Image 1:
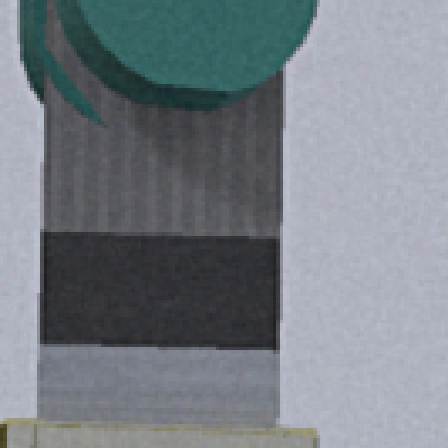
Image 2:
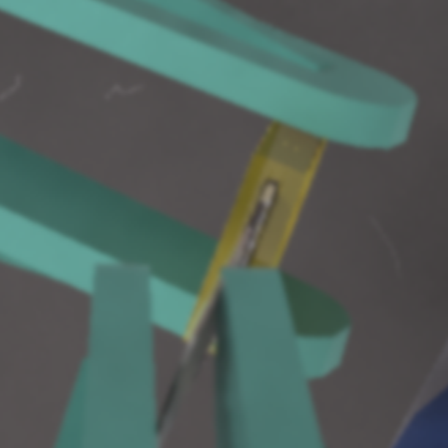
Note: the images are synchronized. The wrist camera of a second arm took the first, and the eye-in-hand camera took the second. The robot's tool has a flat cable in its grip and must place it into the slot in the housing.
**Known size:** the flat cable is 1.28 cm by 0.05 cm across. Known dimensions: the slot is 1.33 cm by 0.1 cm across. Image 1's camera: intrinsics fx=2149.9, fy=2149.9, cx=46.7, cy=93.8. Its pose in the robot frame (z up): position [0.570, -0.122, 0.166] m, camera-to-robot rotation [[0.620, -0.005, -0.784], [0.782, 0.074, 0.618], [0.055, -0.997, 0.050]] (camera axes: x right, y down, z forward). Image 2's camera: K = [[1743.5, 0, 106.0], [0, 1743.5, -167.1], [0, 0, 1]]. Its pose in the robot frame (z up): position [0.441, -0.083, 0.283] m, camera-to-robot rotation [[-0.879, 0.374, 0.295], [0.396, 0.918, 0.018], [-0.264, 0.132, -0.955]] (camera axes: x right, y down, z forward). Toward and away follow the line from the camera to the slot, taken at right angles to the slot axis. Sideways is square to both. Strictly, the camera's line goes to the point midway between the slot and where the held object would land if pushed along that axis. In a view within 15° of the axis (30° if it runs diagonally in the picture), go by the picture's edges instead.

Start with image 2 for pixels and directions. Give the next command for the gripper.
It's lined up and straight, so guide it straight in.
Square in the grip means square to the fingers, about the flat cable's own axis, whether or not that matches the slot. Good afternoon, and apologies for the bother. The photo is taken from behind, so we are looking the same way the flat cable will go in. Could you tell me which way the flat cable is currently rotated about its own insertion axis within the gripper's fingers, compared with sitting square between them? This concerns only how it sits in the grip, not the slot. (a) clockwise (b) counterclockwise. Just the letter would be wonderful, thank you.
a
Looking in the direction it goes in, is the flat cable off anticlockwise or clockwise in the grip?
clockwise
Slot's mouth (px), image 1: (159, 426)
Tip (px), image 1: (157, 423)
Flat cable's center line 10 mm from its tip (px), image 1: (161, 234)
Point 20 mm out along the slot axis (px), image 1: (167, 50)
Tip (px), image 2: (243, 258)
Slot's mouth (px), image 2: (243, 258)
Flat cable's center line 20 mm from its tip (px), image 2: (192, 359)
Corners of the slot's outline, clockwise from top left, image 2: (266, 180), (279, 185), (221, 335), (208, 330)
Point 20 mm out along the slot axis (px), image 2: (191, 360)
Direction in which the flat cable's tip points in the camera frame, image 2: [0.25, -0.11, 0.96]
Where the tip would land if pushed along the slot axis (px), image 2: (244, 257)
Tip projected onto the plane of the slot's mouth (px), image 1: (157, 426)
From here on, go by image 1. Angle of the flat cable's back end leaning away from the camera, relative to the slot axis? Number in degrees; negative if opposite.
0
